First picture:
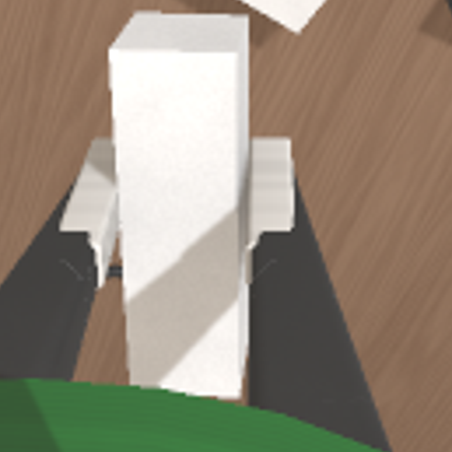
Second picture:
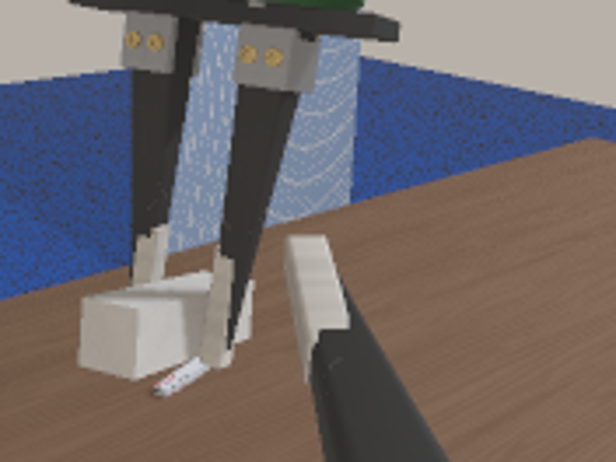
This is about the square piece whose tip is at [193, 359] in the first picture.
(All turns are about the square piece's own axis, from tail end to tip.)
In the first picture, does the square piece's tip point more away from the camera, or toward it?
away
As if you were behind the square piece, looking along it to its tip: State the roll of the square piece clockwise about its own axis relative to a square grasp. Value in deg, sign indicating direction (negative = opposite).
4.9
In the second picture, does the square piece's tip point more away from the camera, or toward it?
toward
